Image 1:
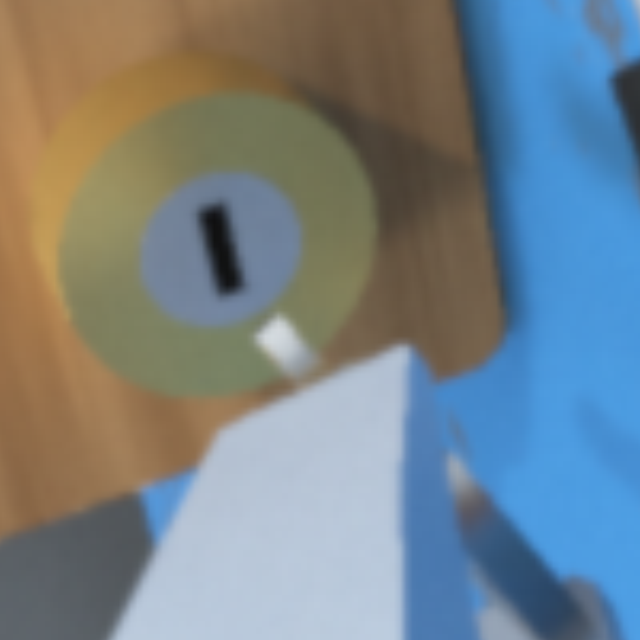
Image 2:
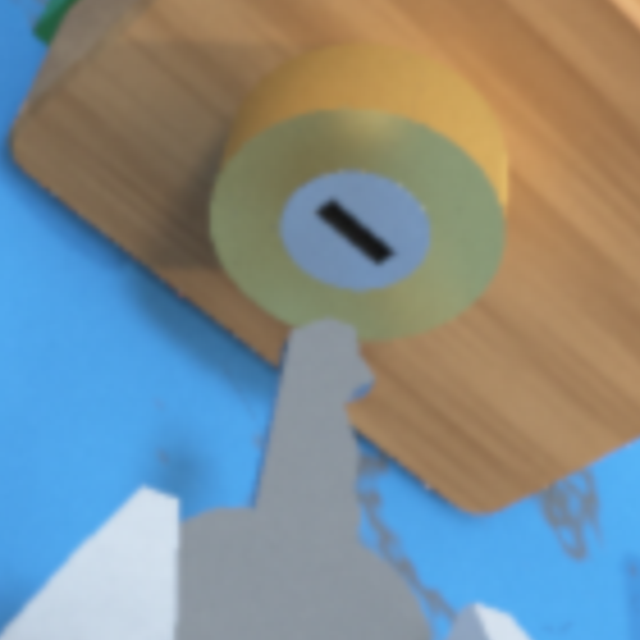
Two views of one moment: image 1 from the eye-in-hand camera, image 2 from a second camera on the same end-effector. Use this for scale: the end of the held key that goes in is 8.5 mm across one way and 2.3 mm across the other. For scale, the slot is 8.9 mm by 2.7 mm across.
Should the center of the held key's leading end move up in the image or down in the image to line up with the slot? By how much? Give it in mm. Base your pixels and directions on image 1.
up, 1 mm

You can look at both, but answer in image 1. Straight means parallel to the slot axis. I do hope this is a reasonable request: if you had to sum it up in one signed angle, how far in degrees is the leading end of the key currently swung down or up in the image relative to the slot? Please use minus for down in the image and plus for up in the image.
-3°

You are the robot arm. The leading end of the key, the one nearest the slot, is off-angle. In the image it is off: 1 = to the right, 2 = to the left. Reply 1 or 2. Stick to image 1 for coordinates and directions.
2

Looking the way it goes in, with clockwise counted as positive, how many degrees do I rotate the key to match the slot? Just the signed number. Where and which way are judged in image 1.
+23

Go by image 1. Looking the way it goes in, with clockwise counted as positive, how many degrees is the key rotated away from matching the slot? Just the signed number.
-23
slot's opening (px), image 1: (221, 250)
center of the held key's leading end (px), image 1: (271, 335)
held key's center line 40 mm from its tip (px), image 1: (505, 564)
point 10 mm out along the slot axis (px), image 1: (256, 297)
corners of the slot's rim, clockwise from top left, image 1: (195, 209), (225, 200), (246, 289), (217, 299)
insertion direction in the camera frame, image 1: [-0.35, -0.41, 0.84]
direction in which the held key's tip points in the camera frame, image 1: [-0.42, -0.35, 0.84]
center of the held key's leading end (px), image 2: (336, 330)
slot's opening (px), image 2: (355, 232)
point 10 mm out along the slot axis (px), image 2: (345, 299)
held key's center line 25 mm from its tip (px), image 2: (295, 570)
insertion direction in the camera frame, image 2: [0.16, -0.64, 0.75]
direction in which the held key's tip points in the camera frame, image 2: [0.18, -0.70, 0.69]
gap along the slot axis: 15 mm
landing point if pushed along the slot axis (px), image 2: (353, 224)
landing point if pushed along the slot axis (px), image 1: (217, 261)

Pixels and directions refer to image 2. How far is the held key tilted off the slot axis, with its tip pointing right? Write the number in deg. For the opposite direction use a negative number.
1

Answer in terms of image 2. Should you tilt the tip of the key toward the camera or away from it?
away

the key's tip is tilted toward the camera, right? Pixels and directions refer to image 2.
yes
